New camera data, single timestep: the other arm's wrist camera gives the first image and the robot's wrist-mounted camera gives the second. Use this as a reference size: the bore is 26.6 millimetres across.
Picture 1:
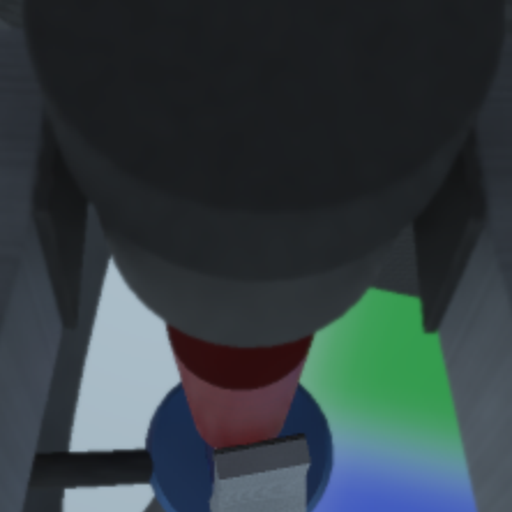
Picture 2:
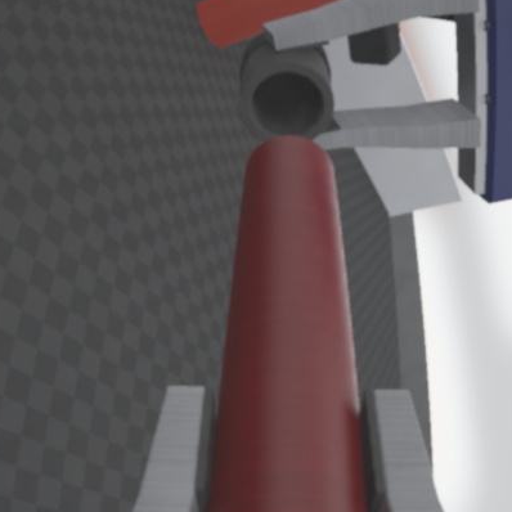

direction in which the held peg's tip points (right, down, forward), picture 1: [0.00, -0.46, -0.89]
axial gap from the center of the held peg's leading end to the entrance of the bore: 56 mm
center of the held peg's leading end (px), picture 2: [289, 174]
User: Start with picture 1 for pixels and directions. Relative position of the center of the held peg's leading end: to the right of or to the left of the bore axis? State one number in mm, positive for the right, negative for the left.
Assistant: 0
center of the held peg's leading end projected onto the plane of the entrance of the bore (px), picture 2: [286, 106]
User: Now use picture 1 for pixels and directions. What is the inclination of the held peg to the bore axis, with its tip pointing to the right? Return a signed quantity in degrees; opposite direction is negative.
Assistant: -1
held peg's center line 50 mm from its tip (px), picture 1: [240, 366]
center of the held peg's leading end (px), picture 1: [241, 315]
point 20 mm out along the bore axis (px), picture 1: [245, 253]
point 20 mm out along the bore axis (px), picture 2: [287, 126]
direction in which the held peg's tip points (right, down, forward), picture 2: [0.02, -0.77, 0.64]
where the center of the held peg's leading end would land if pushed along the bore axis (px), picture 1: [250, 203]
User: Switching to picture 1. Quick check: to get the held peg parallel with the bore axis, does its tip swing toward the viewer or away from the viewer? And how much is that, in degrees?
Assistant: away, 1°
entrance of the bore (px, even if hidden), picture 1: [248, 203]
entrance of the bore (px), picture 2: [286, 105]
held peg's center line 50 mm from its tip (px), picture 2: [289, 281]
